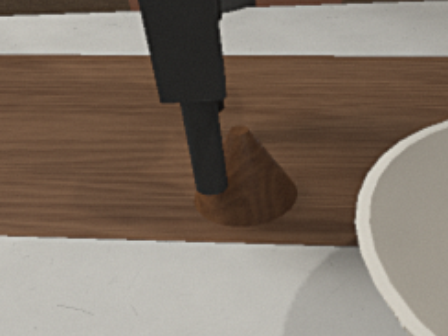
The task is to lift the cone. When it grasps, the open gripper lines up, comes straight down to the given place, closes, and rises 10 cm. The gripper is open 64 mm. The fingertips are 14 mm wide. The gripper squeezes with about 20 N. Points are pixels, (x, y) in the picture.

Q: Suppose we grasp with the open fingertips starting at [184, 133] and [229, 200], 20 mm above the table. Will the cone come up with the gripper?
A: No
